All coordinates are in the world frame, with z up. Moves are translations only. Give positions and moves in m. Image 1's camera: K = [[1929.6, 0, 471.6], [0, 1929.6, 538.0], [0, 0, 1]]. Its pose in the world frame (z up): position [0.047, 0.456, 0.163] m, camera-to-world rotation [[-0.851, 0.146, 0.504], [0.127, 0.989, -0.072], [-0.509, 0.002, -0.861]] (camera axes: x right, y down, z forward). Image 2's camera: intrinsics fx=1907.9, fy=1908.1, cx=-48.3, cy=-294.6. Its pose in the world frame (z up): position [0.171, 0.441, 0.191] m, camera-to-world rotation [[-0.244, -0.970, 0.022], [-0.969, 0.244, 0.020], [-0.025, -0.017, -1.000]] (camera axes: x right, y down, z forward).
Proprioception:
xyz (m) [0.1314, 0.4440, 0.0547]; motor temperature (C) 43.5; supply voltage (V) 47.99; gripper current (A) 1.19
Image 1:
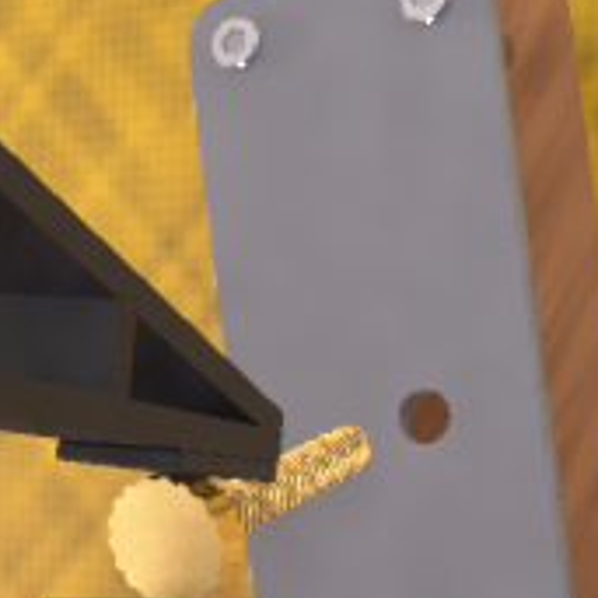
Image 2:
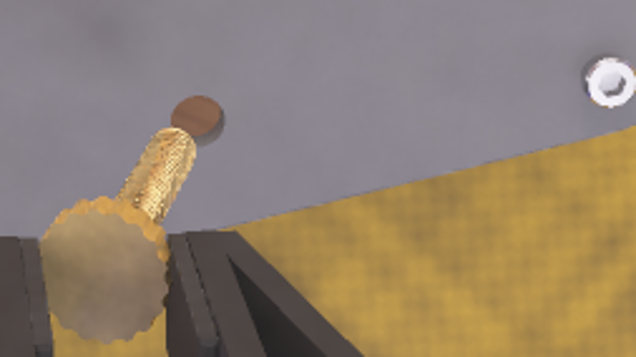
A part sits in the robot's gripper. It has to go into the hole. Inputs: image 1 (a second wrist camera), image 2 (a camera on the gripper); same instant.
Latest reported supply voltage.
47.99 V
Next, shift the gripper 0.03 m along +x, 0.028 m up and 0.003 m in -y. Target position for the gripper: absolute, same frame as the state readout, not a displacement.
[0.1614, 0.4410, 0.0827]
